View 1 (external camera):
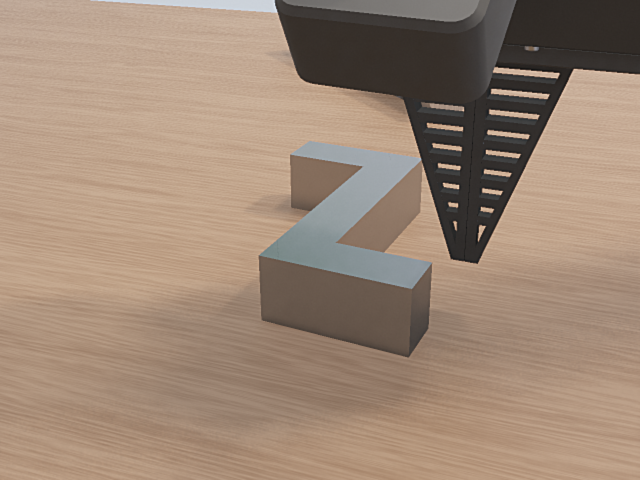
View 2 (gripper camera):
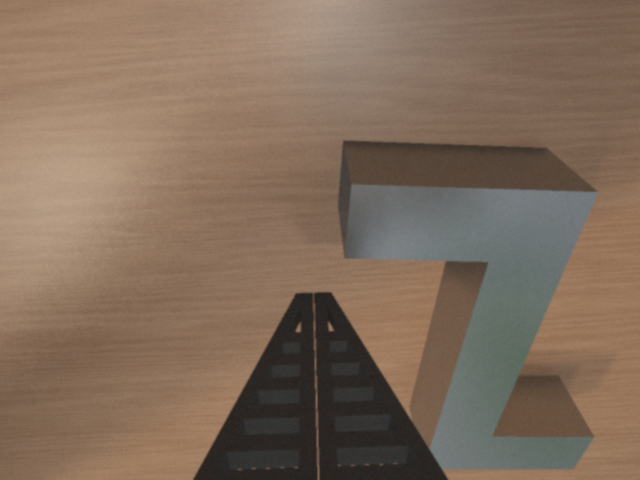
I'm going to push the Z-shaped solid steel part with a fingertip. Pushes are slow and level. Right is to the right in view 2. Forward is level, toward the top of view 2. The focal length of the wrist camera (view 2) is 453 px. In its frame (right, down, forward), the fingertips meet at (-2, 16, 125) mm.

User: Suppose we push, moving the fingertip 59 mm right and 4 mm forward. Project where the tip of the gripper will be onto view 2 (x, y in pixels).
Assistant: (528, 281)

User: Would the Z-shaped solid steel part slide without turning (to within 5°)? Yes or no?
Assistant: No

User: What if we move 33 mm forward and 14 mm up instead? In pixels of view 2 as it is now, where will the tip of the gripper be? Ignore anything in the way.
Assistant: (313, 222)

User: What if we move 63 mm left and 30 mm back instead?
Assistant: (109, 376)

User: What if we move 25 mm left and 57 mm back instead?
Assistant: (243, 425)

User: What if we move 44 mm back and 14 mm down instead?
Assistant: (314, 366)

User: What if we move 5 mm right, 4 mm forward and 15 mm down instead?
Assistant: (328, 254)
